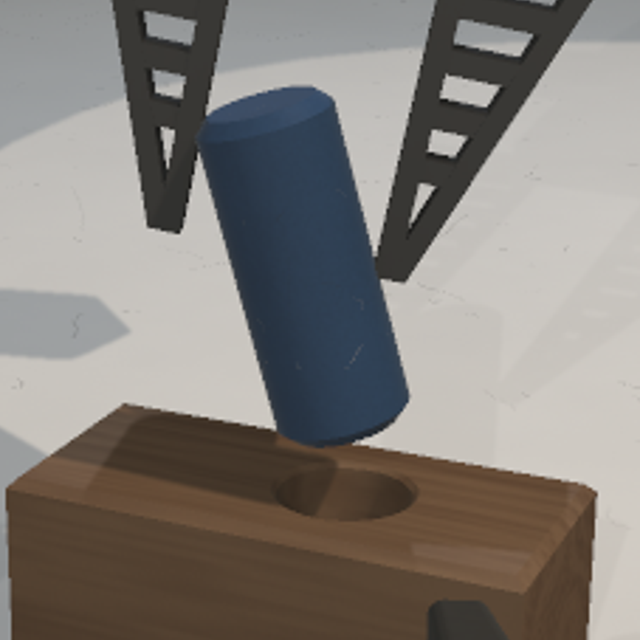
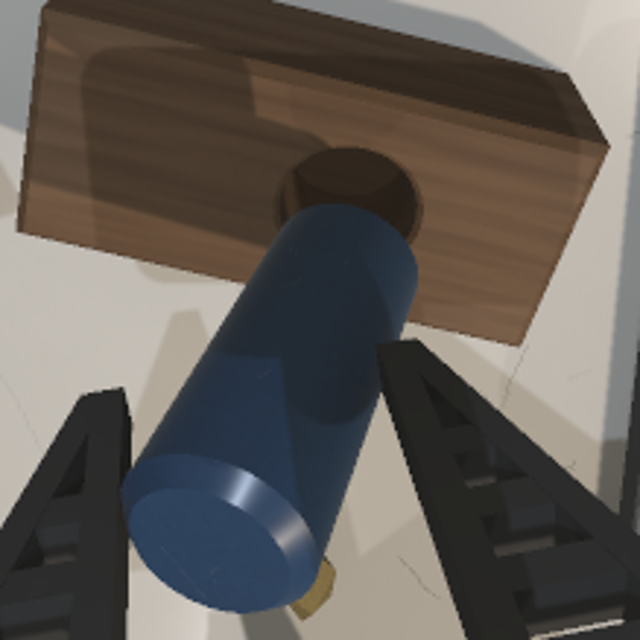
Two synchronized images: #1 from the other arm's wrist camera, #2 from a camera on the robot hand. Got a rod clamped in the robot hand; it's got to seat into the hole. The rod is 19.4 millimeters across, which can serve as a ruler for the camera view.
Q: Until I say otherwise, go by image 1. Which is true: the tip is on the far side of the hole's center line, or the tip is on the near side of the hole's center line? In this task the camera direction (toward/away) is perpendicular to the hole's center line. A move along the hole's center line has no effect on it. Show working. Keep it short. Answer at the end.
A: Image 1: tip at [346, 423], hole at [344, 490]
Image 2: tip at [348, 259], hole at [347, 211]
Let g be the gap along the axis, d the offset away from image 1's camera, and s the offset to the right in image 1
s ≈ 0.0 mm
In image 1 it looks 9.4 mm out along the axis: 0.91 g + 0.41 d = 9.4
In image 2 it looks 6.4 mm out along the axis: 0.5 g - 0.86 d - 0.11 s = 6.4
Solving: g = 10.8 mm, d = -1.1 mm
Answer: Near side
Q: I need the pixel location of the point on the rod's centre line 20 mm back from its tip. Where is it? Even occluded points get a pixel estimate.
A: [311, 293]
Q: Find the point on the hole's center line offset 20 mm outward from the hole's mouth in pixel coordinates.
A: [347, 359]
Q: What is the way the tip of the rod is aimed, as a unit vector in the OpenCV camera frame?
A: [0.27, 0.92, 0.29]
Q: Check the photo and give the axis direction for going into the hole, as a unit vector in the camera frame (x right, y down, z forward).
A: [0.01, 0.94, 0.33]
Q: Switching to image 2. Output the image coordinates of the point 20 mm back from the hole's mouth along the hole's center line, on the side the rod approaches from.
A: [346, 292]
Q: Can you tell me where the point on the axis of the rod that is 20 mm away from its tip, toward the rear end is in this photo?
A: [302, 355]
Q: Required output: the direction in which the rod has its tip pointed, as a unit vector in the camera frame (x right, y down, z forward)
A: [0.31, -0.46, 0.83]
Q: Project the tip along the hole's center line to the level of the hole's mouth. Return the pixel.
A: [348, 218]
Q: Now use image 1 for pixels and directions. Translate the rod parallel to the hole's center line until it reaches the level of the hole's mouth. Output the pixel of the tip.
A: [344, 493]
